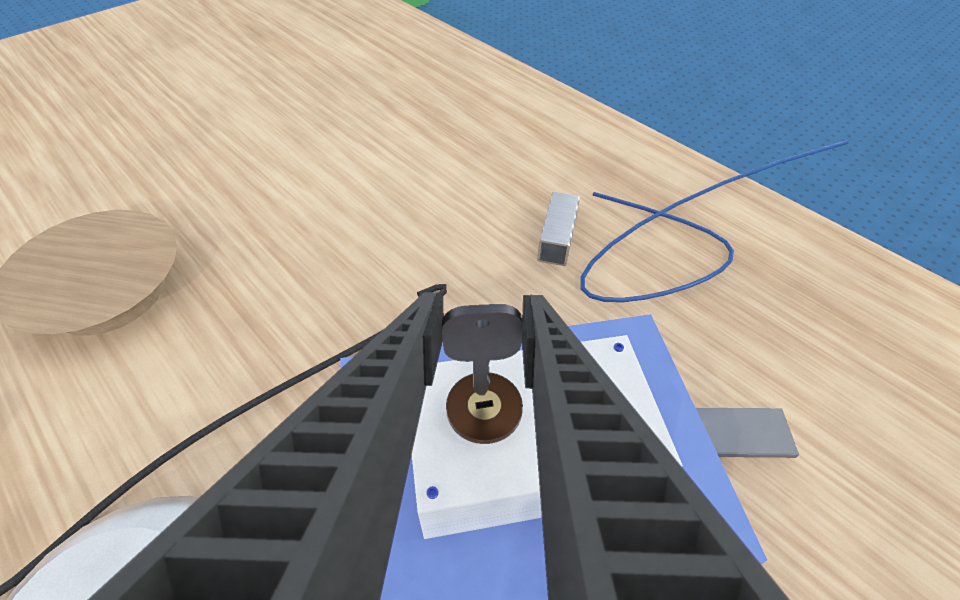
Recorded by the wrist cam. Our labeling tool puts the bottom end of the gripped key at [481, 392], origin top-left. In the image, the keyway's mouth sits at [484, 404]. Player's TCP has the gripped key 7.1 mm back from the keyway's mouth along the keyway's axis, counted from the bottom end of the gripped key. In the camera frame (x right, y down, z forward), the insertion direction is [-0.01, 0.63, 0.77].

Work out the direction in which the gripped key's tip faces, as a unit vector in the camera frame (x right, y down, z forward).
[-0.01, 0.64, 0.76]
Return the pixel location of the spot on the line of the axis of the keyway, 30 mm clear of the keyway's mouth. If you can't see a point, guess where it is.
[485, 358]
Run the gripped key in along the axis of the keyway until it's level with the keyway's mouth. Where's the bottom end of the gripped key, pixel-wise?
[481, 402]
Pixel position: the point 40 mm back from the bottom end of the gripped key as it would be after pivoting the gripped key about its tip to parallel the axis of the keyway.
[482, 324]
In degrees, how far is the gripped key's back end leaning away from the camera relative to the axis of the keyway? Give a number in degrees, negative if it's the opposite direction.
1
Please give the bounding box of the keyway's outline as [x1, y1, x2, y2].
[474, 399, 494, 409]
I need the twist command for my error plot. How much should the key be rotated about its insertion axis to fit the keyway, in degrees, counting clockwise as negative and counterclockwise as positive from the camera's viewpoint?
6°
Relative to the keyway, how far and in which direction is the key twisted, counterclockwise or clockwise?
It's twisted 6° clockwise.
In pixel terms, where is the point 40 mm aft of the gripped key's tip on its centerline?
[482, 322]
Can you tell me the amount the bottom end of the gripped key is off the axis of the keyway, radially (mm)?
1.3 mm
